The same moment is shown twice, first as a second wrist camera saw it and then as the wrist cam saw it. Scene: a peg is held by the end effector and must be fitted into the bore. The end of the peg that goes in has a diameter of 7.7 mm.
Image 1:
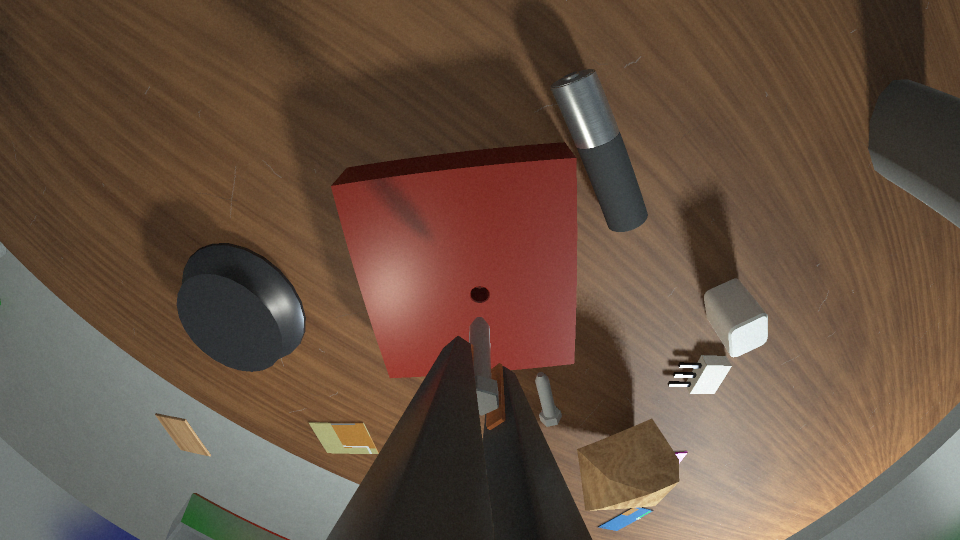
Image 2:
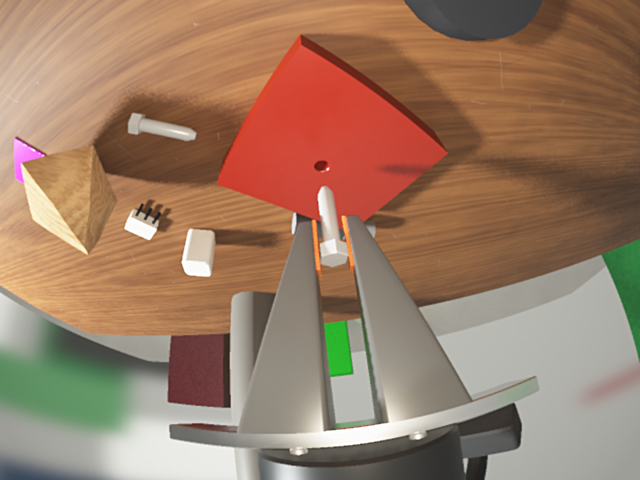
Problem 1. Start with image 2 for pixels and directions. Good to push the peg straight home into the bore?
Yes. It's lined up and straight, so guide it straight in.
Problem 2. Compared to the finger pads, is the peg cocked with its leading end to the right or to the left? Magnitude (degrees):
0 degrees
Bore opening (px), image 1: x=479, y=294
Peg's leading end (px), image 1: x=479, y=320
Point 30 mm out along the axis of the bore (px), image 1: x=479, y=342
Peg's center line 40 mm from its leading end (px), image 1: x=479, y=400
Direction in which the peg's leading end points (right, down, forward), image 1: [0.00, -0.53, 0.85]
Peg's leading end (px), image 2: x=325, y=188
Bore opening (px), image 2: x=321, y=166
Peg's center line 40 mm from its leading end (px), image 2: x=333, y=257
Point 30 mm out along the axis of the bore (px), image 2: x=327, y=207
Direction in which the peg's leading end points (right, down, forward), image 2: [-0.10, -0.83, 0.55]
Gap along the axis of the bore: 17.6 mm
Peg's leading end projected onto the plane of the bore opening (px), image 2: x=322, y=166
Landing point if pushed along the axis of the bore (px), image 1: x=479, y=294
